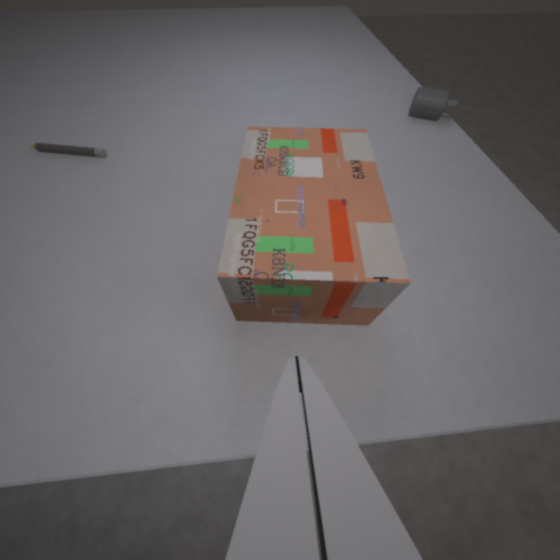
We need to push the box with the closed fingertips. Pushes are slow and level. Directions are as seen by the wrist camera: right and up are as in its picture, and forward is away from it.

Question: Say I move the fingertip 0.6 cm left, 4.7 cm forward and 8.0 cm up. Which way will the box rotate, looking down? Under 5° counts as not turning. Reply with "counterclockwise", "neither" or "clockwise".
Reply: clockwise

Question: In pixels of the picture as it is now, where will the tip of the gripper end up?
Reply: (283, 234)

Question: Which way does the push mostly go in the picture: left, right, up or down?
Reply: up
